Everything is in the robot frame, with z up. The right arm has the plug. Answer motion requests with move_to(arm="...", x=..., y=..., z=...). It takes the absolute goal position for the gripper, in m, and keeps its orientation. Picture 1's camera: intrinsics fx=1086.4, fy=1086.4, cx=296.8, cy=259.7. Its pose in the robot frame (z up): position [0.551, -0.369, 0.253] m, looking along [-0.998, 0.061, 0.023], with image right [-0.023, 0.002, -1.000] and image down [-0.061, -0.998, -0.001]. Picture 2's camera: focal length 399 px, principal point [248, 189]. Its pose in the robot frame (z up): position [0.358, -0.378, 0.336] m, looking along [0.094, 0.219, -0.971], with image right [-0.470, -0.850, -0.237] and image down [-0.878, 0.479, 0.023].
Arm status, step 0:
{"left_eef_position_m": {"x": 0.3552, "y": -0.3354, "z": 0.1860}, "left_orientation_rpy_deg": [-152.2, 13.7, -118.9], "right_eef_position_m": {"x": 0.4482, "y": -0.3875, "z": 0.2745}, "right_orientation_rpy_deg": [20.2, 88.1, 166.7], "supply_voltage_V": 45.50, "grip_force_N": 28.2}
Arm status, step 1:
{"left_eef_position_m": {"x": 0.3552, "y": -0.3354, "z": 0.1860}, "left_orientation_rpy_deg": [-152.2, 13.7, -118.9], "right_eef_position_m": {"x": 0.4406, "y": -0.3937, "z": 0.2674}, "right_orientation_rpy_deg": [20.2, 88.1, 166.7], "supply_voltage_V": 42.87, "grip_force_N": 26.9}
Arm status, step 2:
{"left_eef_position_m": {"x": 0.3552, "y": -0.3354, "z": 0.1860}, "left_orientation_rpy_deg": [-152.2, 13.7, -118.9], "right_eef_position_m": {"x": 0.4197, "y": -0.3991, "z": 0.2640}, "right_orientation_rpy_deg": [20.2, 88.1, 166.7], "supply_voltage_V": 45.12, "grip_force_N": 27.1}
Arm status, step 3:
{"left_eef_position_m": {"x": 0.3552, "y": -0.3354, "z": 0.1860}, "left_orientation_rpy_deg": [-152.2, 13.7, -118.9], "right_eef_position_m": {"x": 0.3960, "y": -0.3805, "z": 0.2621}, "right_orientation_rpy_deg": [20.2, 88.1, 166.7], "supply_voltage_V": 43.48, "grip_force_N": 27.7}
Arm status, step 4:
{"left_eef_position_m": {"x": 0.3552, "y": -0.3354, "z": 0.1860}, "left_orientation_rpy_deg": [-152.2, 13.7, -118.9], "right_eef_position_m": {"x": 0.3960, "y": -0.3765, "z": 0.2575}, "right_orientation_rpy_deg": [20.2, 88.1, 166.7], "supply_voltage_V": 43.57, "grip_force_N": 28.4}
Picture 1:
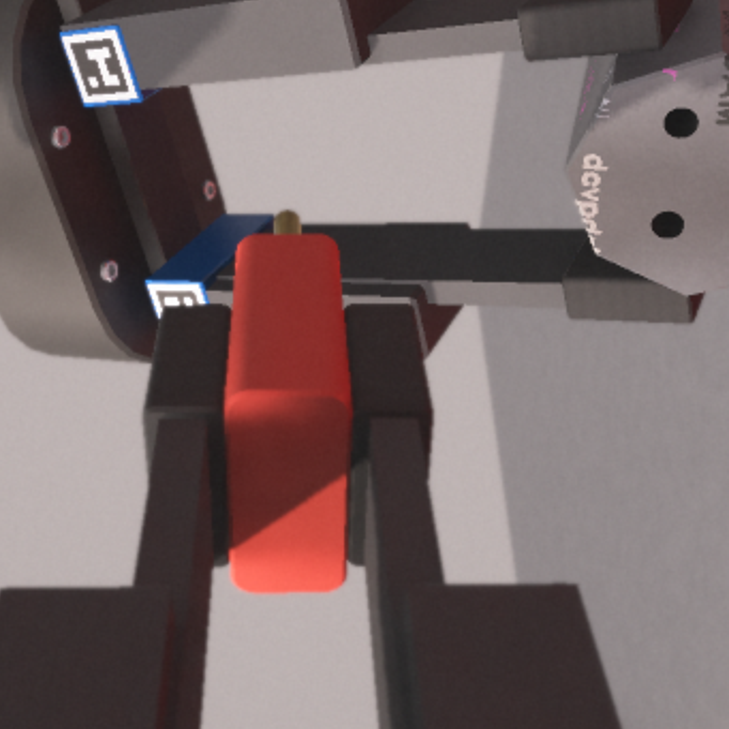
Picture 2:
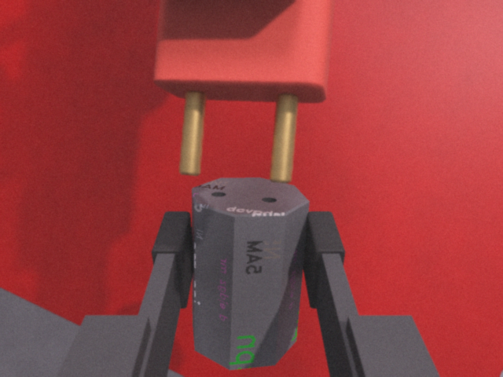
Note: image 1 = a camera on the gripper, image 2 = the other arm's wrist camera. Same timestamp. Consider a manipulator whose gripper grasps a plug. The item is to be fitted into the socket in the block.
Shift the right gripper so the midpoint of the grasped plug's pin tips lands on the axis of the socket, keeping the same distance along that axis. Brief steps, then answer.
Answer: Now at {"x": 0.3960, "y": -0.3765, "z": 0.2575}
Move by {"x": 0.0214, "y": 0.0015, "z": -0.0575}
x: 0.3960 + 0.0214 = 0.4174
y: -0.3765 + 0.0015 = -0.3750
z: 0.2575 - 0.0575 = 0.2000
Final answer: move_to(arm="right", x=0.4174, y=-0.3750, z=0.2000)

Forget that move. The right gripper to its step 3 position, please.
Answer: move_to(arm="right", x=0.3960, y=-0.3805, z=0.2621)

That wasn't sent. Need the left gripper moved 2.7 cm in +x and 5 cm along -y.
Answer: move_to(arm="left", x=0.3822, y=-0.3854, z=0.1860)
